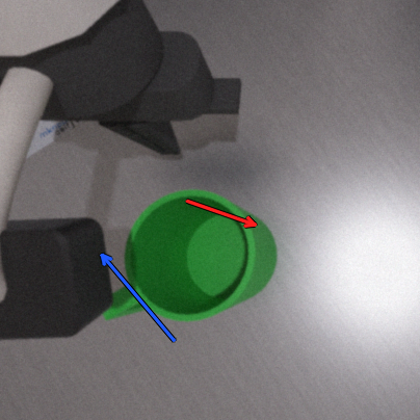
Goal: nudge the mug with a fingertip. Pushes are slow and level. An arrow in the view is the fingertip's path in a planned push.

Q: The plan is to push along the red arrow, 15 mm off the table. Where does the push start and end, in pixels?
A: From [187, 201] to [254, 224]

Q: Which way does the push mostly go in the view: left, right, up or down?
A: right

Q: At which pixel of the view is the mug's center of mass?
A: [208, 260]

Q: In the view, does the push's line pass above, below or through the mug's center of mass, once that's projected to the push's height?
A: Above it

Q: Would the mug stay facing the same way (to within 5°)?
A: No
